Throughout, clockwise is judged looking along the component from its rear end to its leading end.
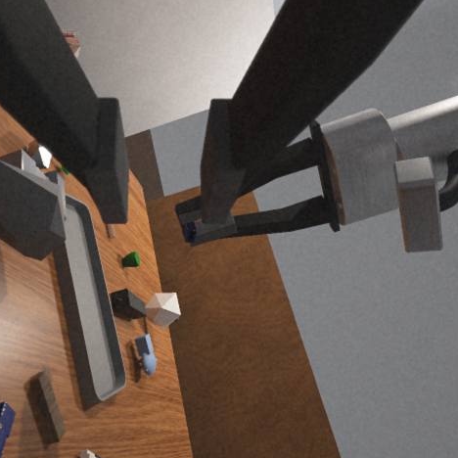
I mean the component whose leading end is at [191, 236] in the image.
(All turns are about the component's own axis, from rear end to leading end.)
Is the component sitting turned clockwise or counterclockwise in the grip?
counterclockwise
